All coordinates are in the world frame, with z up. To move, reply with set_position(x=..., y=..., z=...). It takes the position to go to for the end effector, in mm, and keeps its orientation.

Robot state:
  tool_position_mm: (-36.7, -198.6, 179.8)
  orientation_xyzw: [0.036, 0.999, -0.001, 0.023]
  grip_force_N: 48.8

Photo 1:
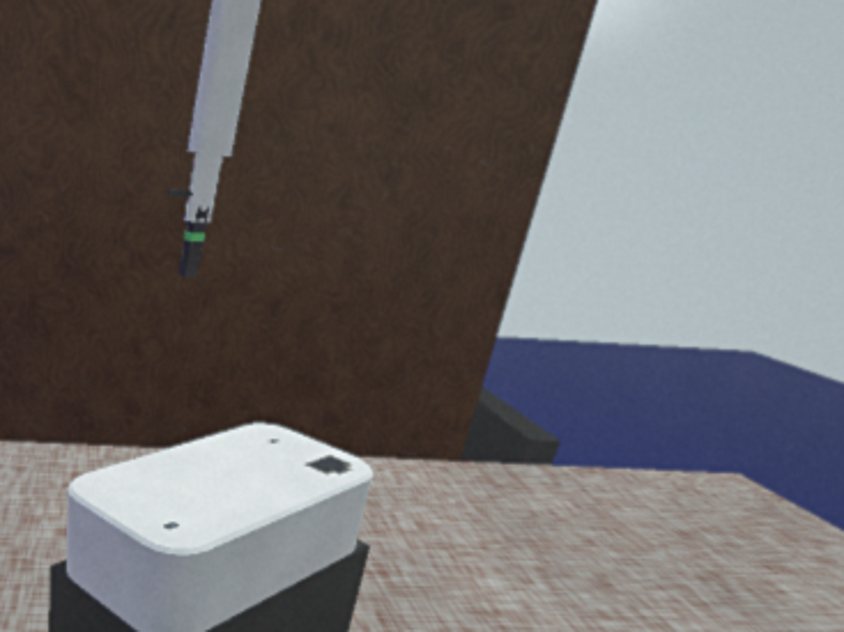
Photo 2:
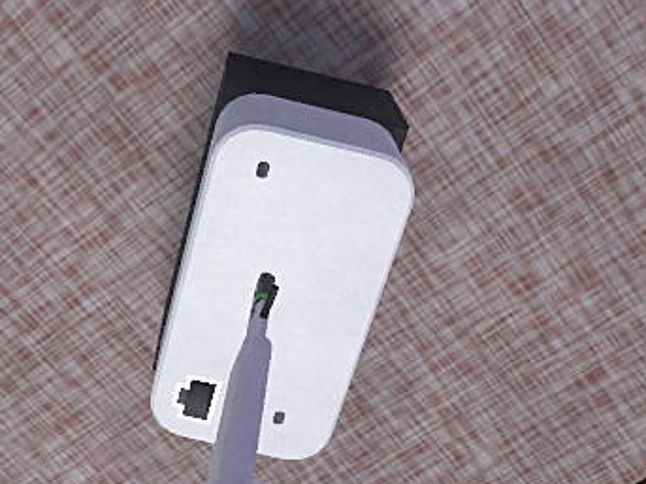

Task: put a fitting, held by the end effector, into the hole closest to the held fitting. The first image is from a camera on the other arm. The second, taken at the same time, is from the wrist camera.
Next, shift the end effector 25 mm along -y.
set_position(x=-36.7, y=-223.6, z=179.8)
